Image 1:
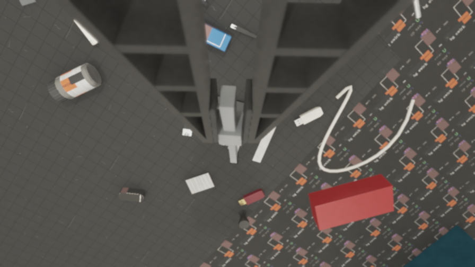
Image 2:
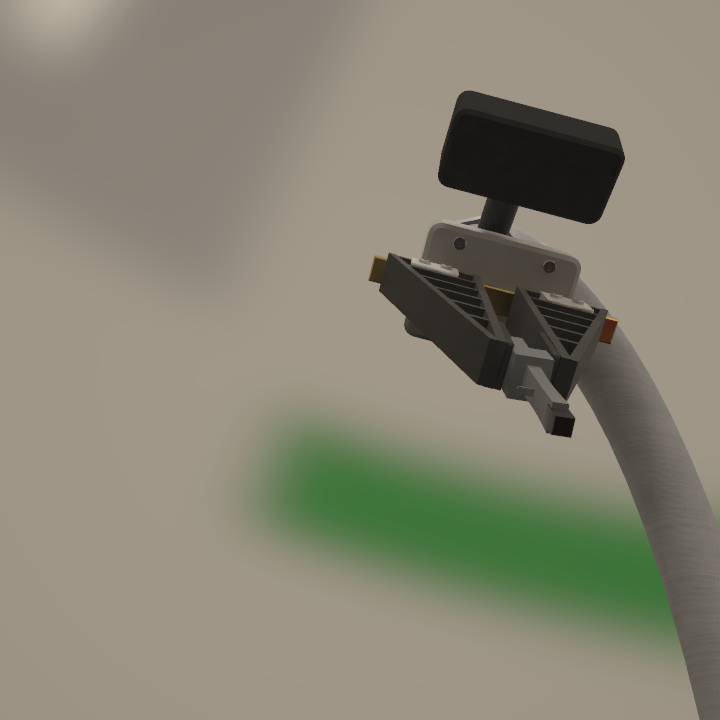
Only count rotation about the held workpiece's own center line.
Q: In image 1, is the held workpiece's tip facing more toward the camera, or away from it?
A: Away
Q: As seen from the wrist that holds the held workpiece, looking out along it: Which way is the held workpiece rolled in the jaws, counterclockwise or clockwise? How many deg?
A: Clockwise, 5°
